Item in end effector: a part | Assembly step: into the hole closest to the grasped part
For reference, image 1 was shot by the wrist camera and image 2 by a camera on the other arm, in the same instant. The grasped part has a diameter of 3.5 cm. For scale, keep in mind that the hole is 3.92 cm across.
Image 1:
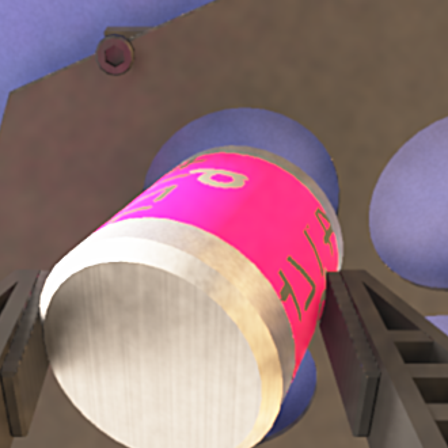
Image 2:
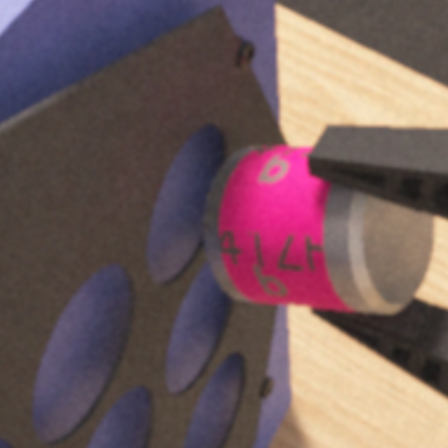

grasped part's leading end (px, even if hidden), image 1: (246, 237)
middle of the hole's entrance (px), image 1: (240, 206)
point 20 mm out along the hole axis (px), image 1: (248, 253)
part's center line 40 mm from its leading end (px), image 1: (149, 364)
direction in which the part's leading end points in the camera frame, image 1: [0.39, -0.47, 0.79]
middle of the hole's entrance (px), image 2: (190, 204)
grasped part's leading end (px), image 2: (245, 223)
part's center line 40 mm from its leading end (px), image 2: (396, 230)
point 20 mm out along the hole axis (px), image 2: (268, 231)
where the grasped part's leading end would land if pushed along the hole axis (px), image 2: (190, 204)
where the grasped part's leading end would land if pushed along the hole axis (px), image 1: (241, 206)
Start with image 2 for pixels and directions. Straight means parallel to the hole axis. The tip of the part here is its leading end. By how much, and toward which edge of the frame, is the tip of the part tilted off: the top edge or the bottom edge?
13° toward the bottom edge
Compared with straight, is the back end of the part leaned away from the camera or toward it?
Toward the camera
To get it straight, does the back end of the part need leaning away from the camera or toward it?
Away from the camera
